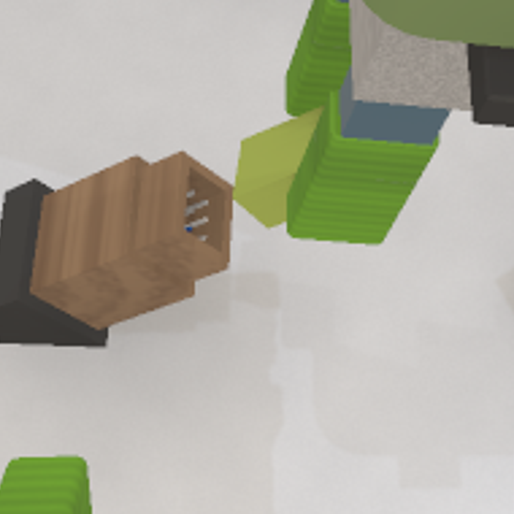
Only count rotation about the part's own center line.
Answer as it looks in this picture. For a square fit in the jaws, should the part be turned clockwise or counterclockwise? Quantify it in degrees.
11° counterclockwise
